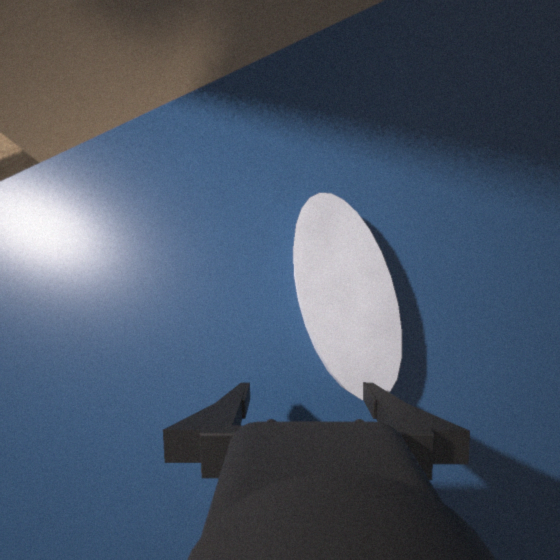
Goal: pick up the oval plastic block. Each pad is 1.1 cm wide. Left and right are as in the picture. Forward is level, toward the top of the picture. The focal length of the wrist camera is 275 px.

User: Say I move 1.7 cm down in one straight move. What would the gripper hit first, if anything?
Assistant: The oval plastic block

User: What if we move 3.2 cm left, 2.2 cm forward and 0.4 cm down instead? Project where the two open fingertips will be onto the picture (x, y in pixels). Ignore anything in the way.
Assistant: (200, 352) and (305, 351)

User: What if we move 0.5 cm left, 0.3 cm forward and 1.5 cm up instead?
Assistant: (236, 388) and (359, 387)
